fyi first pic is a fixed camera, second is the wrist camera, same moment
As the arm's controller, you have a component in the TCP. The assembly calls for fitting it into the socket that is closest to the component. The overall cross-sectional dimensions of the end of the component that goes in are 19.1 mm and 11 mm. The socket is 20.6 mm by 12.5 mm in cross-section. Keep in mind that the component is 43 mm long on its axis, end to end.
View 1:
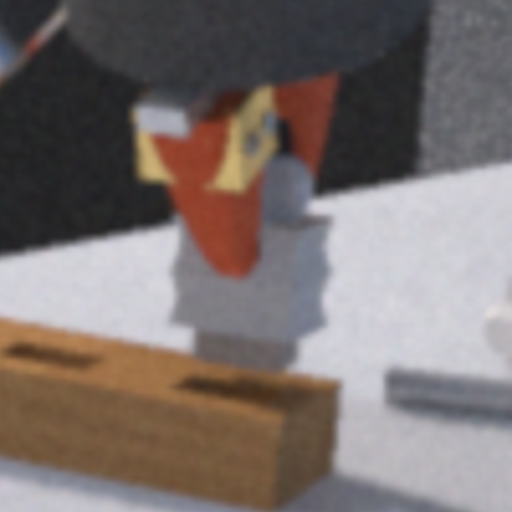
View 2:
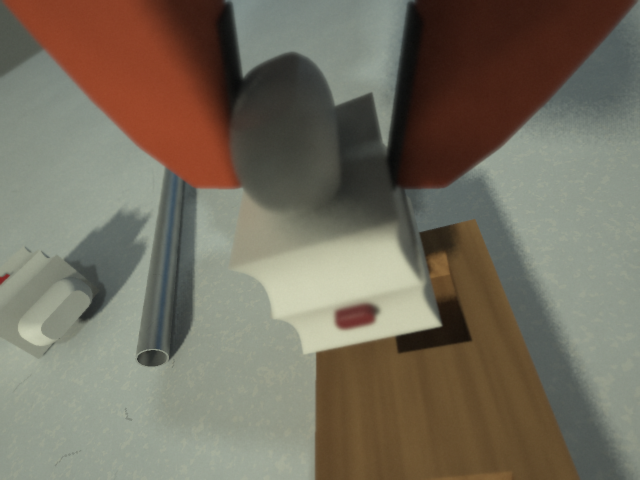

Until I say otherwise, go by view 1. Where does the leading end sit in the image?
[244, 362]
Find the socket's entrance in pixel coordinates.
[227, 390]
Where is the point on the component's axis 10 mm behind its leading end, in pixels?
[248, 315]
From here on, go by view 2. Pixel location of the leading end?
[375, 294]
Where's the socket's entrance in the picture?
[423, 297]
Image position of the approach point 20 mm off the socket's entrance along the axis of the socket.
[402, 224]
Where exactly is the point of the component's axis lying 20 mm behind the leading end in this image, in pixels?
[337, 222]
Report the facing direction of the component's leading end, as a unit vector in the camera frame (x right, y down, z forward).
[0.38, 0.63, 0.67]
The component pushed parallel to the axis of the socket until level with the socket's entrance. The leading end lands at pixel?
[380, 305]
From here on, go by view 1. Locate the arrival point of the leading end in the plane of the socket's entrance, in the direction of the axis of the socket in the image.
[243, 380]
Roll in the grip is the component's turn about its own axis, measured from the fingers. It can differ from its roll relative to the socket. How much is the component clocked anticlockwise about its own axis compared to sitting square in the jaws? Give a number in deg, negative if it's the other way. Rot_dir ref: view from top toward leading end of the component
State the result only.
0
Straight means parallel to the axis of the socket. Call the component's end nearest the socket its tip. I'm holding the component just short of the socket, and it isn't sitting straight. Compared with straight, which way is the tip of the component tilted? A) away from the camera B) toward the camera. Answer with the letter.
B
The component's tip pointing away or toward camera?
toward
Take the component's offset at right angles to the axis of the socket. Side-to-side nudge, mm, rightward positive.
-3.1 mm
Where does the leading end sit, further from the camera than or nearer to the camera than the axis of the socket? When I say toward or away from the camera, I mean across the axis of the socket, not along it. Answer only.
further
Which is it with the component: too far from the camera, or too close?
Too far from the camera, 7.6 mm.
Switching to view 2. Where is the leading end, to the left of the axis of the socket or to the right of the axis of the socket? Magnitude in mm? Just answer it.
8.1 mm left
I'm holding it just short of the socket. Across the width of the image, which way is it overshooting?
To the left.
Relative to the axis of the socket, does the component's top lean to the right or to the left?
left
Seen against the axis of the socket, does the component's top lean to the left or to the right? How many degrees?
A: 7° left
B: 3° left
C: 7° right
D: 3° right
B
